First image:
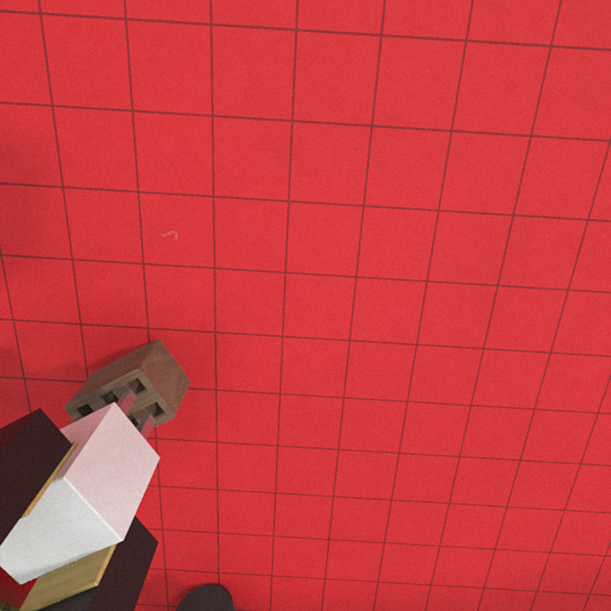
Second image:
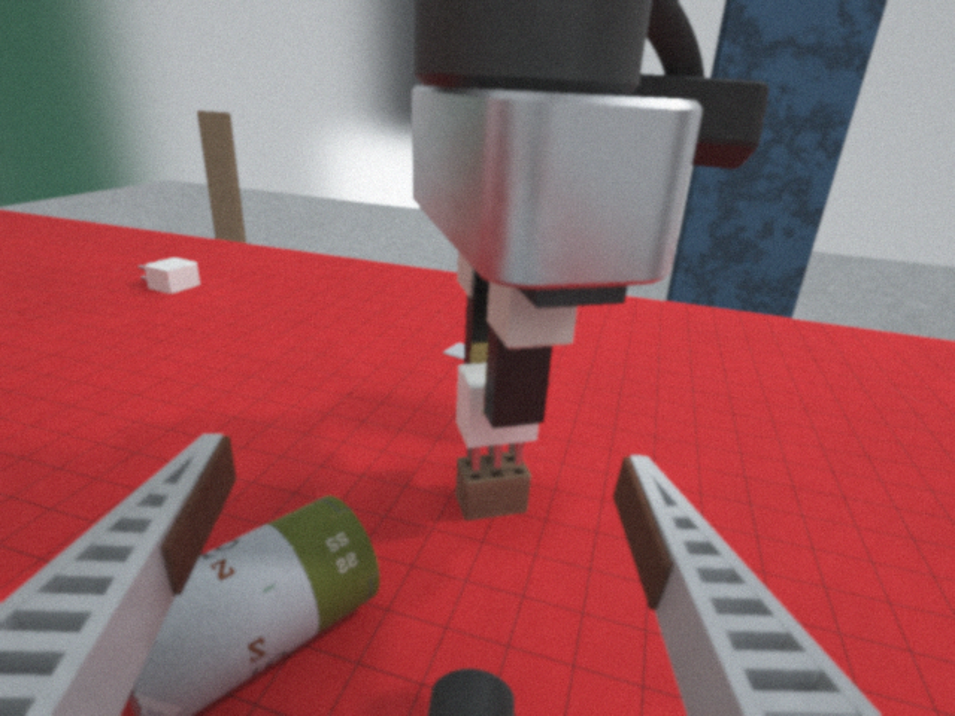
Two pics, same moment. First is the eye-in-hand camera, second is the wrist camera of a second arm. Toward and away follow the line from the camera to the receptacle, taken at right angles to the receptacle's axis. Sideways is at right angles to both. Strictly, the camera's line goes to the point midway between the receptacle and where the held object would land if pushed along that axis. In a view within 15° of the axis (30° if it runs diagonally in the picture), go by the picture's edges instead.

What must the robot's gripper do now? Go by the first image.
It's lined up and straight, so push it straight in.
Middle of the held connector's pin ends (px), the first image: [114, 419]
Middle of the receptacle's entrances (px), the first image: [119, 411]
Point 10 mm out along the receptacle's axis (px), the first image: [104, 436]
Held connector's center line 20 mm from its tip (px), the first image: [78, 475]
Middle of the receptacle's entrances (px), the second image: [493, 466]
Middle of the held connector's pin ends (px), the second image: [493, 459]
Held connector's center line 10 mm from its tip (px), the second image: [495, 436]
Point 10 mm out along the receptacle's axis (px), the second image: [495, 443]
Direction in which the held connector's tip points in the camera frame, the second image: [-0.05, 0.90, 0.42]
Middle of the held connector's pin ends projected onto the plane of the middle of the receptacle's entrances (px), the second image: [493, 466]
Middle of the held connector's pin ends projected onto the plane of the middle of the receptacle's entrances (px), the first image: [119, 412]
